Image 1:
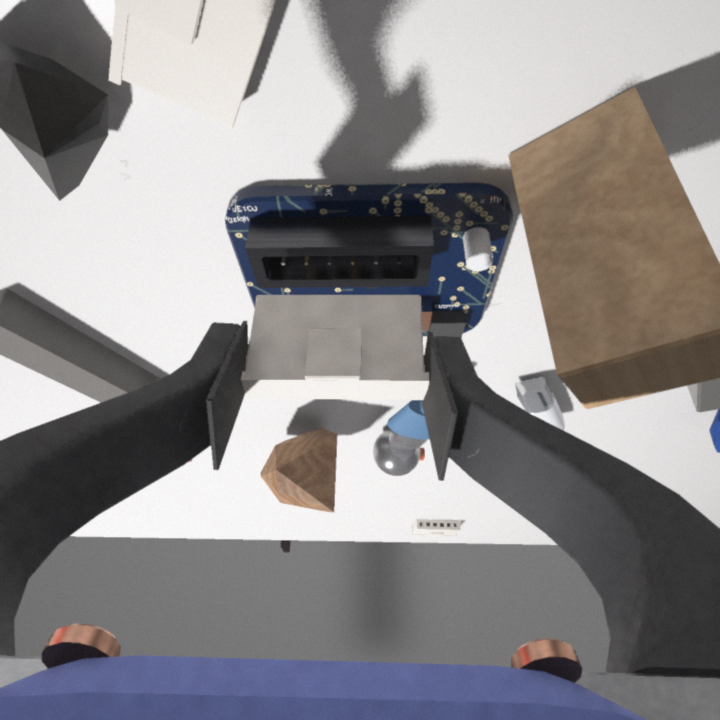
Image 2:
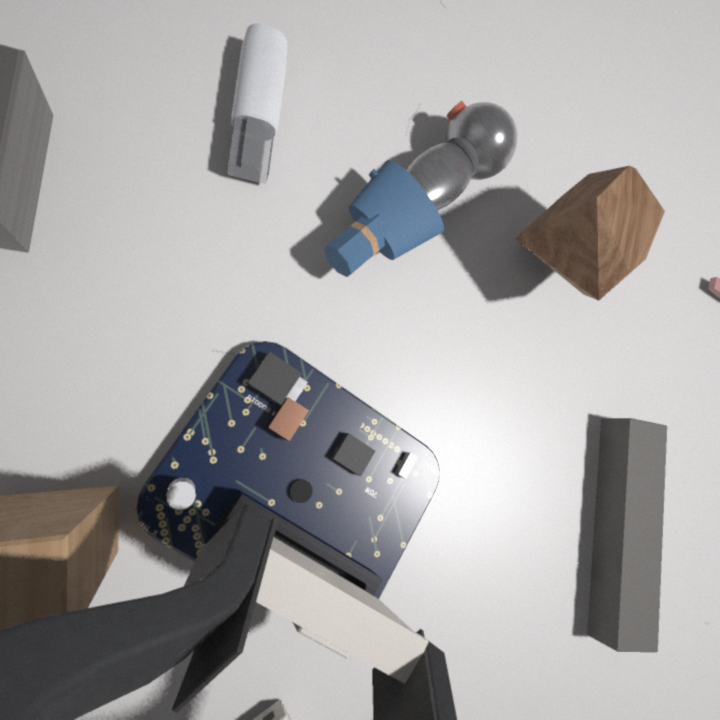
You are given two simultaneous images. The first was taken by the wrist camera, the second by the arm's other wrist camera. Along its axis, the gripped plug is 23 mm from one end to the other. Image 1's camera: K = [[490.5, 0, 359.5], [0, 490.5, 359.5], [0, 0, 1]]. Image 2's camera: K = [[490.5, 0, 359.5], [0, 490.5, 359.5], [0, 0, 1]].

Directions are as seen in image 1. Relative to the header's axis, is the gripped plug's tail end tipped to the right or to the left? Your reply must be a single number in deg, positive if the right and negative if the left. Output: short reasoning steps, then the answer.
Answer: Leading end at (339, 304)
20 mm back along its center line: (335, 377)
If it were straight, that would be at (336, 377)
The difference has a component of 1.0 px to the left
At about 4.5 px/mm, that's 1.0 / 4.5 = 0.2 mm
Its tail end leans asin(0.2 / 20) = 1° that way, so its leading end points to the right
Answer: -1
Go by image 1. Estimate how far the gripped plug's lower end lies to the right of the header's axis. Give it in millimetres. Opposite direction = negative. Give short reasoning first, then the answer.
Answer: Leading end at (339, 304), header at (340, 268)
Gap along the axis ≈ 12.0 mm
Pushed straight in, it lands at (340, 267)
Its miss has a component of 0.1 px to the left
Scale that way ≈ 3.91 px/mm
Offset = 0.1 / 3.91 = 0.0 mm
Answer: 0.0
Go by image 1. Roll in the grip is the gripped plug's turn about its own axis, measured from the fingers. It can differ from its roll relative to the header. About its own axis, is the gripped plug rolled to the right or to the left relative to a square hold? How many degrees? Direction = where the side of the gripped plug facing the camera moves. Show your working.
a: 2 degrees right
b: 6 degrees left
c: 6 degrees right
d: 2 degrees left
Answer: Across its leading end, its midline runs from (259, 304) to (419, 305)
Square in the fingers, that would run from (258, 300) to (418, 309)
So it's rolled about 6° to the left
Answer: b
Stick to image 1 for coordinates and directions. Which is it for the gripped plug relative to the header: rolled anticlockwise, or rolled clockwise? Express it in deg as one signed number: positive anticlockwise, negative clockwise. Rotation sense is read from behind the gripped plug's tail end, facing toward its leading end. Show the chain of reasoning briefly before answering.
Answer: Across its leading end, its midline runs from (259, 304) to (419, 305)
Matched to the header, that would run from (259, 304) to (419, 305)
So it's rolled about 0°
Answer: 0
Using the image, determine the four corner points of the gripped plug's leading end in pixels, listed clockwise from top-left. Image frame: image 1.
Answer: (256, 294), (421, 294), (418, 315), (263, 315)
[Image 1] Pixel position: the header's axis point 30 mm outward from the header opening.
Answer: (336, 369)
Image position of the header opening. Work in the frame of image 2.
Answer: (299, 565)
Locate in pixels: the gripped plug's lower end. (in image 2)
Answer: (309, 580)
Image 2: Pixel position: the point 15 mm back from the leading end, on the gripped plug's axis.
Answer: (326, 602)
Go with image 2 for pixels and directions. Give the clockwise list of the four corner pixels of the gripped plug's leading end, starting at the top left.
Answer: (251, 523), (382, 601), (365, 634), (229, 557)
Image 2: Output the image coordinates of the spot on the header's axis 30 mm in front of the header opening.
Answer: (330, 606)
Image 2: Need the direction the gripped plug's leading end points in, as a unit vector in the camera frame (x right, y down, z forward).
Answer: [-0.34, 0.11, 0.94]
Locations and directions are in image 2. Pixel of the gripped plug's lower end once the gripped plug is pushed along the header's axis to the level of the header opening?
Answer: (299, 566)
